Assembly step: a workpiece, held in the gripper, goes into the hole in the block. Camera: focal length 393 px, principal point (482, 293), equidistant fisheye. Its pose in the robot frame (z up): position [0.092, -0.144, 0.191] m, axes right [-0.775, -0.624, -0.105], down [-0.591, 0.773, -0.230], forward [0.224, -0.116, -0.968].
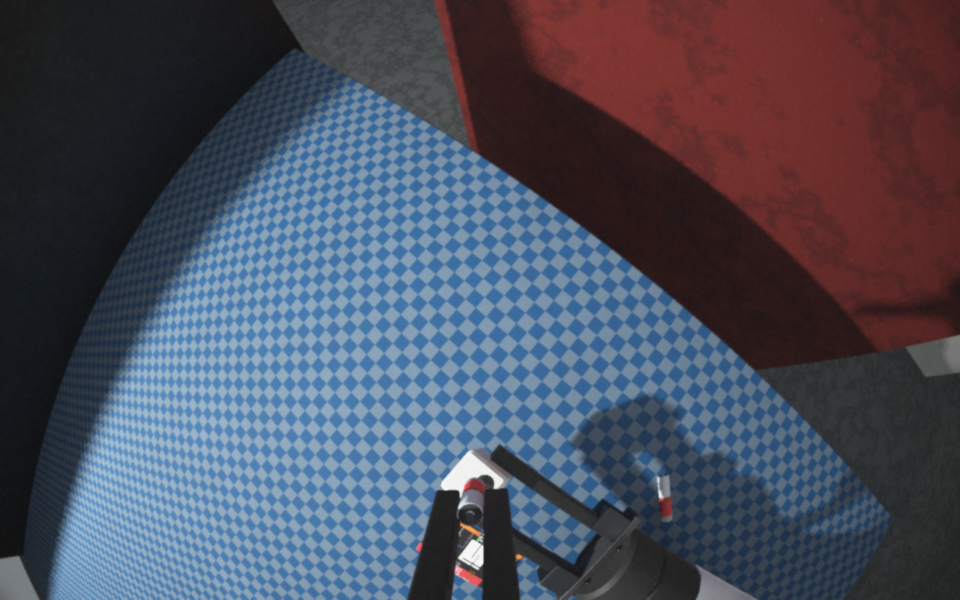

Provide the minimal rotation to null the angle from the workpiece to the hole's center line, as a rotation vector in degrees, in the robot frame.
[-3, 12, 0]

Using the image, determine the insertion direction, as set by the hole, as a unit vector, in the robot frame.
[-0.13, 0.00, -0.99]

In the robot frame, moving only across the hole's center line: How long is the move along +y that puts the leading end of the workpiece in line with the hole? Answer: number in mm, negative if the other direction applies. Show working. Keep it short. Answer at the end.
Move right ≈ -6.2 mm, along [-0.76, -0.64, 0.10]
Move toward the bottom of the picture ≈ 7.6 mm, along [-0.63, 0.77, 0.08]
y: -6.2 × -0.64 + 7.6 × 0.77 = 9.8 mm
Answer: 9.8

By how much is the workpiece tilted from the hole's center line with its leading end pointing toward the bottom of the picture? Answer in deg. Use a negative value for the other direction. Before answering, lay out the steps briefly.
Leading end at (474, 486)
30 mm back along its center line: (471, 504)
If it were straight, that would be at (458, 498)
The difference has a component of 6.0 px toward the bottom of the picture
At about 2.21 px/mm, that's 6.0 / 2.21 = 2.7 mm
Its back end leans asin(2.7 / 30) = 5° that way, so its leading end points toward the top of the picture
Answer: -5

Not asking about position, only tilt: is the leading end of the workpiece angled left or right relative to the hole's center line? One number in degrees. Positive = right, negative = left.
-11

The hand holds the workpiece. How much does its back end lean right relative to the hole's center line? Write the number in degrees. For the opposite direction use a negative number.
11

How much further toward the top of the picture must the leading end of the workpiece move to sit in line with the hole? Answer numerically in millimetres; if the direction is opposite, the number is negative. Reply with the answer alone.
-7.6

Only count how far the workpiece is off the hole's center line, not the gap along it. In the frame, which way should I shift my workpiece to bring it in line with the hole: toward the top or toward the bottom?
bottom

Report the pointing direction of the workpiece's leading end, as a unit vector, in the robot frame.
[0.07, 0.05, -1.00]

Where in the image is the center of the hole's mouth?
(485, 483)

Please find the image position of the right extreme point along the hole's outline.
(494, 483)

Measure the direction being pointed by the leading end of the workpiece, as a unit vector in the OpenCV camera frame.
[0.02, 0.23, 0.97]

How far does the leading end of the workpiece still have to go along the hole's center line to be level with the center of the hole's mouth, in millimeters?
Can't tell exactly from nearly end-on: about 44 to 71 mm. A side view would settle it.

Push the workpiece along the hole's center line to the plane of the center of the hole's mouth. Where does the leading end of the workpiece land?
(494, 472)
